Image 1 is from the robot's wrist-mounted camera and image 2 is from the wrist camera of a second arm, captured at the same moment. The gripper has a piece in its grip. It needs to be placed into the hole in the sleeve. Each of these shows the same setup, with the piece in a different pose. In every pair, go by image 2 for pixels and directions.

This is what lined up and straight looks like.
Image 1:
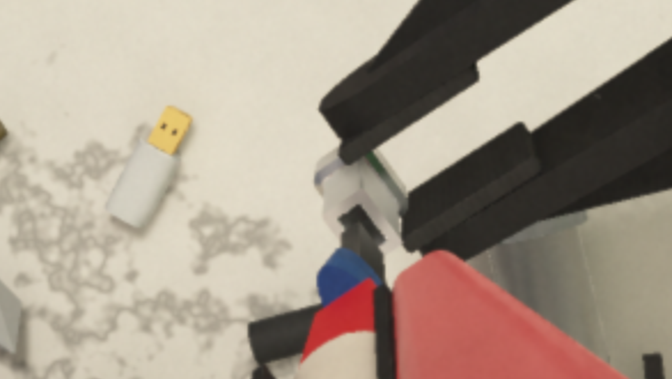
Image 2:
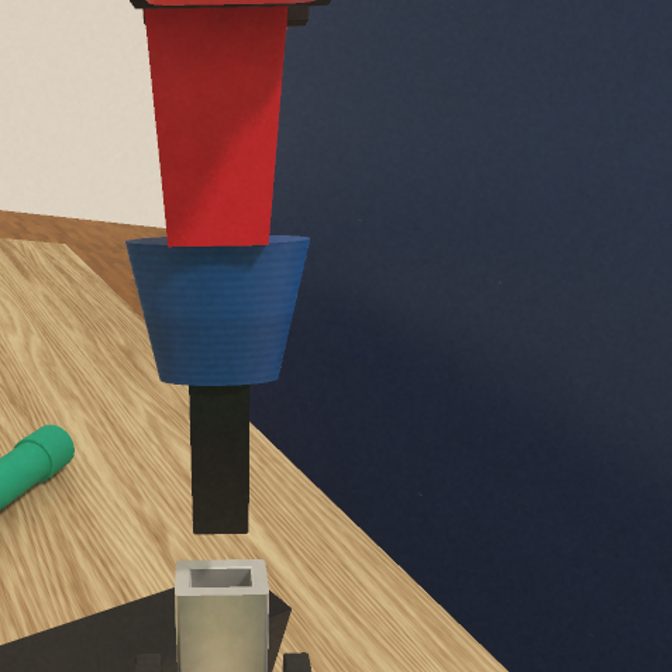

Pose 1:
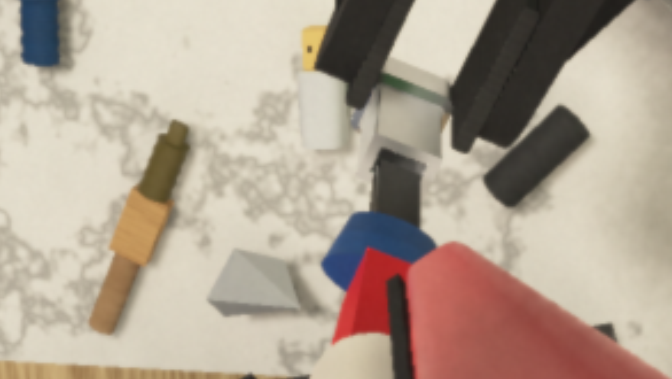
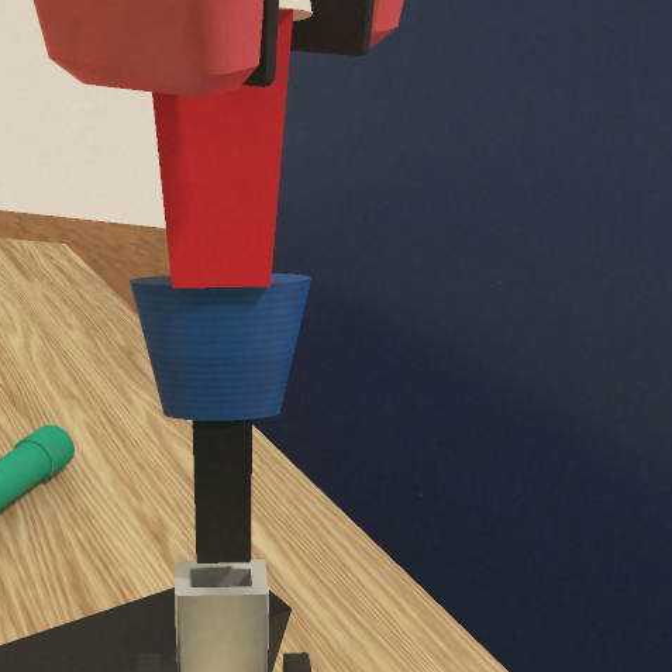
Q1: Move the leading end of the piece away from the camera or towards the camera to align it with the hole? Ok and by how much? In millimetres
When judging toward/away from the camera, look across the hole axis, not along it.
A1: 0.0 mm
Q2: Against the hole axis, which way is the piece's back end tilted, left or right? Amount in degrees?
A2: 0.1° left
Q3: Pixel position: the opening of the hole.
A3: (221, 576)
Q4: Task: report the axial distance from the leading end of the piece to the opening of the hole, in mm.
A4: 2.3

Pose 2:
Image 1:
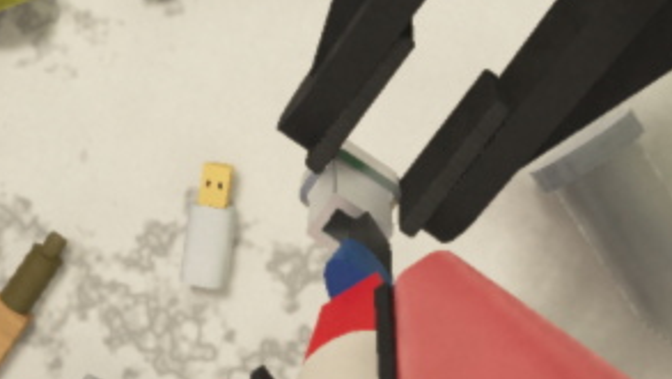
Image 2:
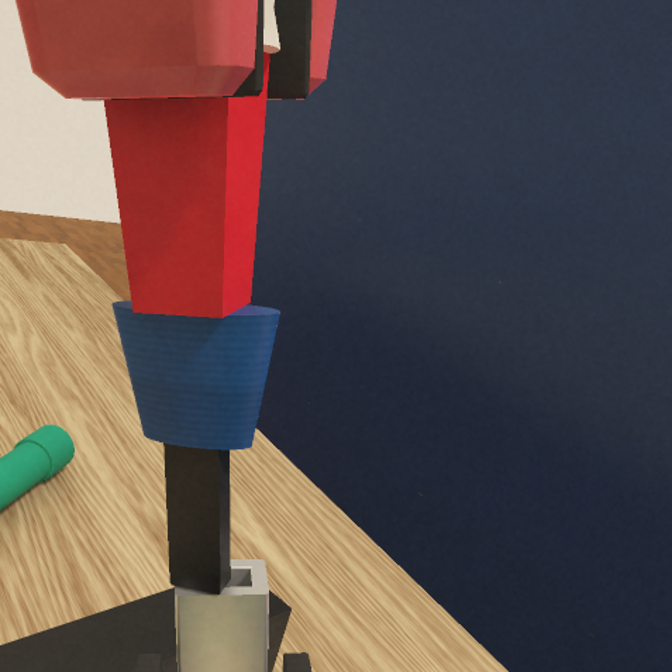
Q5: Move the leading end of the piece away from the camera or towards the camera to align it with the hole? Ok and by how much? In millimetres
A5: 1.4 mm away
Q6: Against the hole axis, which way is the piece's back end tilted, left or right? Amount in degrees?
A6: 0.1° left
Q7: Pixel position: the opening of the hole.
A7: (221, 576)
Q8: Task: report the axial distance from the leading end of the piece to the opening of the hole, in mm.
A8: 0.2

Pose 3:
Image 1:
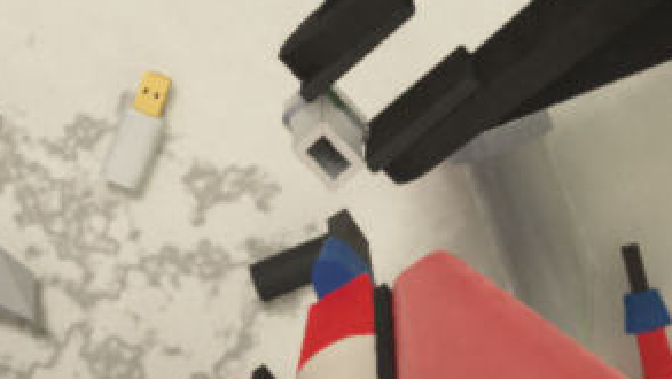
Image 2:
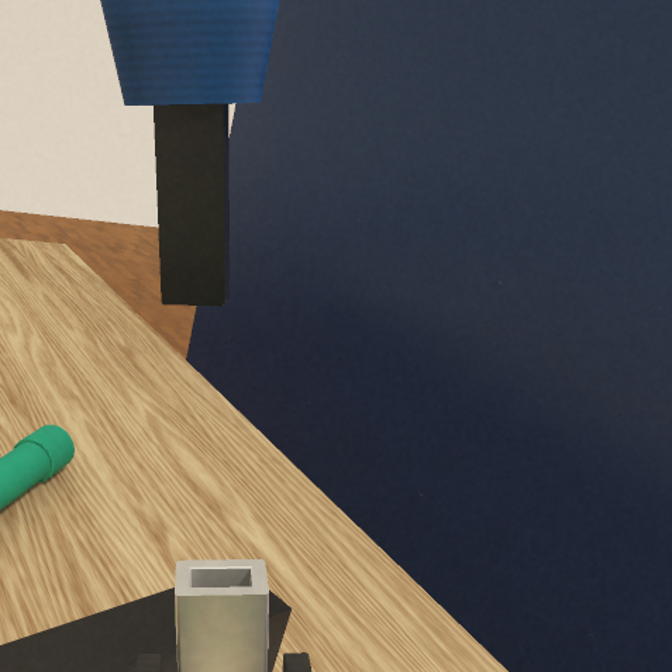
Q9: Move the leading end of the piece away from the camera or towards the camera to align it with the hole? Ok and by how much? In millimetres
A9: 0.6 mm away
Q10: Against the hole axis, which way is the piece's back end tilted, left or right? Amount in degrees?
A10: 0.0°
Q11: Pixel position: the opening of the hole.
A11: (221, 576)
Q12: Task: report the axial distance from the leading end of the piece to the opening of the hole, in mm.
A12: 26.2
